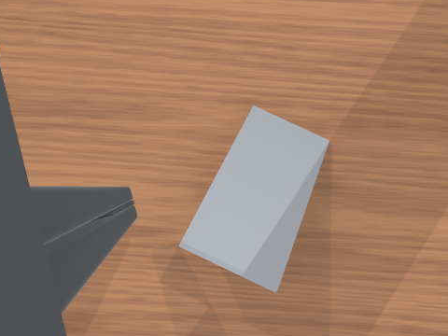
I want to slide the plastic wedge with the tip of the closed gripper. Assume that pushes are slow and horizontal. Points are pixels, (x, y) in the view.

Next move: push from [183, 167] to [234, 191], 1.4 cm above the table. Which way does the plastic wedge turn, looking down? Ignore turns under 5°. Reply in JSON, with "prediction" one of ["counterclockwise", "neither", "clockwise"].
{"prediction": "neither"}
